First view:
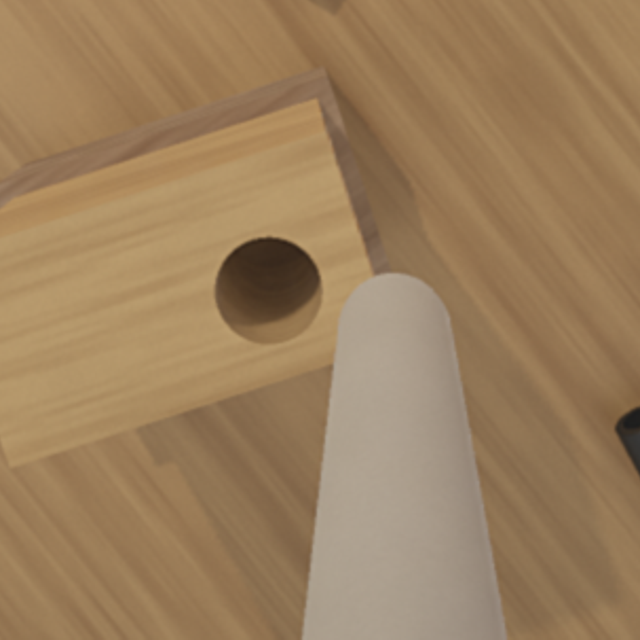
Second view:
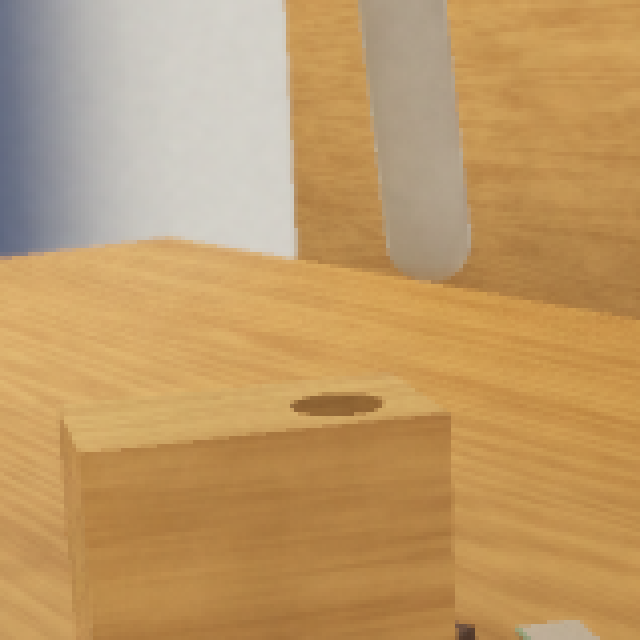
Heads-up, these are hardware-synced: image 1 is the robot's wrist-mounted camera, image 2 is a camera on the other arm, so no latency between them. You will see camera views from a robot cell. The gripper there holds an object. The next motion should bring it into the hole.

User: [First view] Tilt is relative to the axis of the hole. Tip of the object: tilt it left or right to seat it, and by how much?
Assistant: Left by 4.7°
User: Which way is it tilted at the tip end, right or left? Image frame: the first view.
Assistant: right
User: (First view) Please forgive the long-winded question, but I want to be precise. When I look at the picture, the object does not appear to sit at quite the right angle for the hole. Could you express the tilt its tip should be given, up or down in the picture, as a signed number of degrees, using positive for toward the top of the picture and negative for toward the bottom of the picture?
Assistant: -1.7°
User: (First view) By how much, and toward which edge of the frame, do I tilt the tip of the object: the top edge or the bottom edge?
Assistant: 1.7° toward the bottom edge
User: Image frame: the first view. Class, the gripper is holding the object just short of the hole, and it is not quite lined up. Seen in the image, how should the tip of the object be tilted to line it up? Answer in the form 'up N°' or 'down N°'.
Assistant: down 1.7°
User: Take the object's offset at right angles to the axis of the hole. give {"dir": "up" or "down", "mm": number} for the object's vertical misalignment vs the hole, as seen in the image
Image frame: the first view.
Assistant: {"dir": "up", "mm": 2.7}
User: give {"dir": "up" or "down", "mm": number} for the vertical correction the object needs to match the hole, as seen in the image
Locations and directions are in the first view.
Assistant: {"dir": "down", "mm": 2.7}
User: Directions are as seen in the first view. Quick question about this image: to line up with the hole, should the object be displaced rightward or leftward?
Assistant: It should be displaced leftward.
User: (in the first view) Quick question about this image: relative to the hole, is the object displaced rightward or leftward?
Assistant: It's displaced rightward.
